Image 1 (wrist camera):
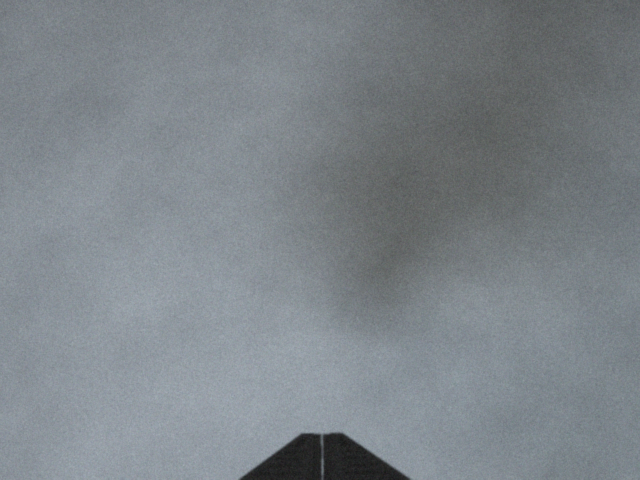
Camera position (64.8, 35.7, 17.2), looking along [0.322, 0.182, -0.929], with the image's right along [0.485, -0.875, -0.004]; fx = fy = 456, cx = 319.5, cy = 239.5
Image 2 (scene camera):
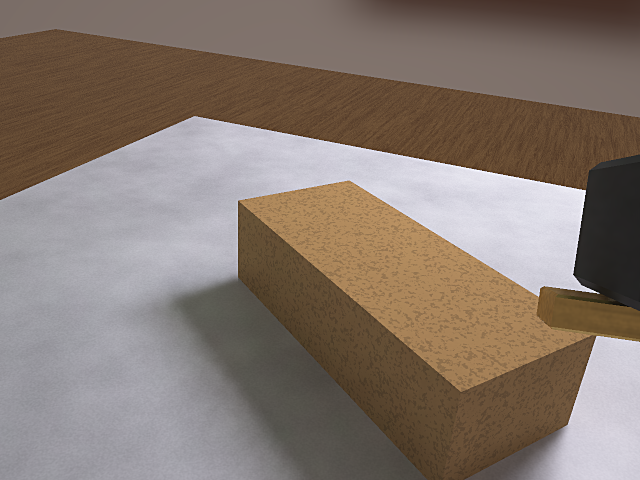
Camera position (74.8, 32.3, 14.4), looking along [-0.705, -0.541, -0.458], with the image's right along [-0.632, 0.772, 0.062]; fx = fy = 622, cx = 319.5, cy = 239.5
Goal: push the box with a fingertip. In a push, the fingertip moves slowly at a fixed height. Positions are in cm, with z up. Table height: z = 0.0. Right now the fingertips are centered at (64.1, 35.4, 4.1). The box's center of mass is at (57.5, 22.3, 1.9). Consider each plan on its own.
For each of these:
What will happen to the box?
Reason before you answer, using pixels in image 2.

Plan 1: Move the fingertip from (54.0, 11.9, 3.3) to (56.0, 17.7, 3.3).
Center of mass: (383, 299)
Path: (253, 167) to (318, 215)
The line of the push goes through the center of mass.
That leaves almost no lever to turn it.
Answer: It slides along with almost no turn.

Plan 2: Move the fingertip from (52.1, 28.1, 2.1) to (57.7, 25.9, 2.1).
Center of mass: (383, 299)
Path: (587, 298) to (470, 338)
Looking along the push, its line passes 3.5 cm left of the center of mass.
Pushing on the left turns it clockwise.
Answer: It slides, and turns clockwise by about 20° (seen from above).

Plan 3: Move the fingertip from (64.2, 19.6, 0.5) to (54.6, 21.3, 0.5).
Center of mass: (383, 299)
Path: (202, 382) to (398, 292)
Looking along the push, its line passes 1.5 cm left of the center of mass.
Pushing on the left turns it clockwise.
Answer: It slides, and turns clockwise by about 55° (seen from above).

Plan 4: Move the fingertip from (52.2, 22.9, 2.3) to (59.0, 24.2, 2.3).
Center of mass: (383, 299)
Path: (466, 248) to (407, 328)
Looking along the push, its line passes 1.6 cm left of the center of mass.
Pushing on the left turns it clockwise.
Answer: It slides, and turns clockwise by about 25° (seen from above).

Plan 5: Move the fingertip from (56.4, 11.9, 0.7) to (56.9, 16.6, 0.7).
Center of mass: (383, 299)
Path: (218, 228) to (282, 267)
Looking along the push, its line passes 0.1 cm right of the center of mass.
That leaves almost no lever to turn it.
Answer: It slides along with almost no turn.
